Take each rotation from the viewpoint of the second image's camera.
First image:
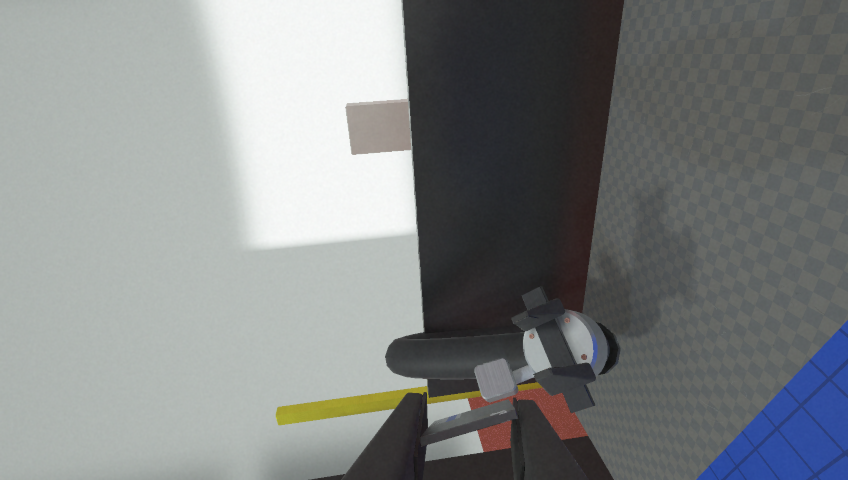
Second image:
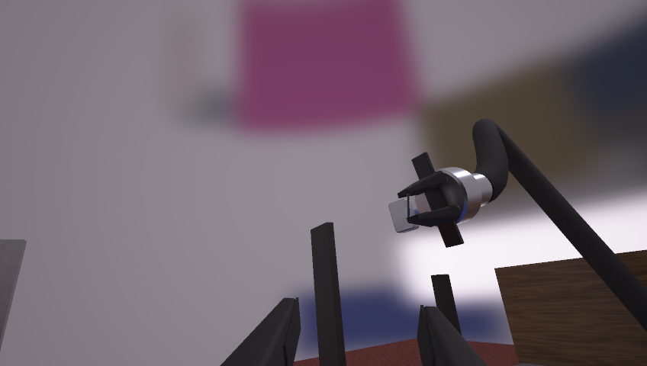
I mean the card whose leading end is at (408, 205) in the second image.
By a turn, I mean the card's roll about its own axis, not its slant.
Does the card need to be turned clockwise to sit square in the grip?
No

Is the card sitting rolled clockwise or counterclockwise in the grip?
Clockwise
